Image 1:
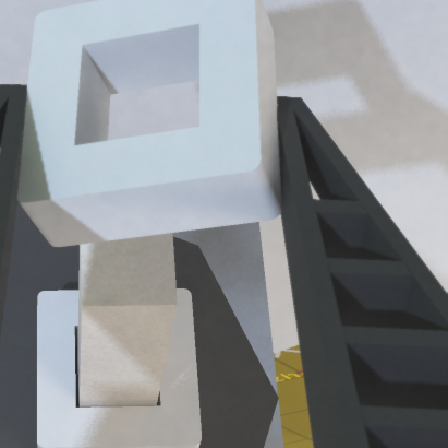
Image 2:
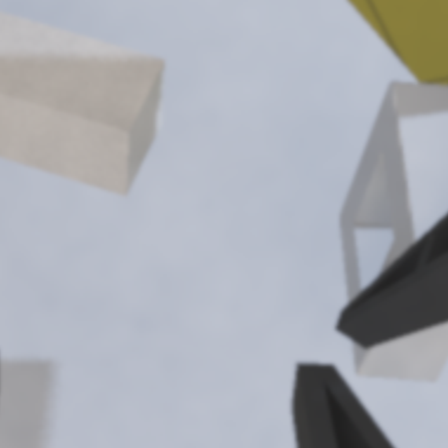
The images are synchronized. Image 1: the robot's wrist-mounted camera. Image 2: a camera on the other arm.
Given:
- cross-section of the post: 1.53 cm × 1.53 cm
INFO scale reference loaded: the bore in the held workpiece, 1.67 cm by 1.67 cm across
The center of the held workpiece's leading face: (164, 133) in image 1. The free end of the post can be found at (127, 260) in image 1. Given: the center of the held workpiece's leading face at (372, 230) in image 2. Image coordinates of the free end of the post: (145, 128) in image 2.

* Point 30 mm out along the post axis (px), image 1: (136, 175)
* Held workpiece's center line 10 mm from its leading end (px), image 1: (142, 92)
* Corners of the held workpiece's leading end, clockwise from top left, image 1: (65, 61), (273, 24), (283, 219), (48, 249)
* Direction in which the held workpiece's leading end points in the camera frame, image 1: [0.34, 0.60, 0.73]
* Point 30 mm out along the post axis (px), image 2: (336, 186)
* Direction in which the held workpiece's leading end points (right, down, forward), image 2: [-0.99, -0.08, -0.07]
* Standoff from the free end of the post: 0.0371 m
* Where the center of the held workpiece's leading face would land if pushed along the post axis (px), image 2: (136, 157)
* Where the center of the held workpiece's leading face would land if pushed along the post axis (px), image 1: (149, 244)
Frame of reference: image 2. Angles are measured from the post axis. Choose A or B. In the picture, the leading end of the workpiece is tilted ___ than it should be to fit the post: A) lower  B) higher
A
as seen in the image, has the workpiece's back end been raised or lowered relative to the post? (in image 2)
it's been raised.
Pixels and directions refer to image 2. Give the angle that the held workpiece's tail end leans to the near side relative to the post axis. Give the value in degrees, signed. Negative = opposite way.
-18
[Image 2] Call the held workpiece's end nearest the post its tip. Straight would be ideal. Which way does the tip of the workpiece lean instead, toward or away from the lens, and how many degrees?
Toward the lens, 18°
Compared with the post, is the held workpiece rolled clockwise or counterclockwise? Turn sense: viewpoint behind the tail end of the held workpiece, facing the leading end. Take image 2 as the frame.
Clockwise
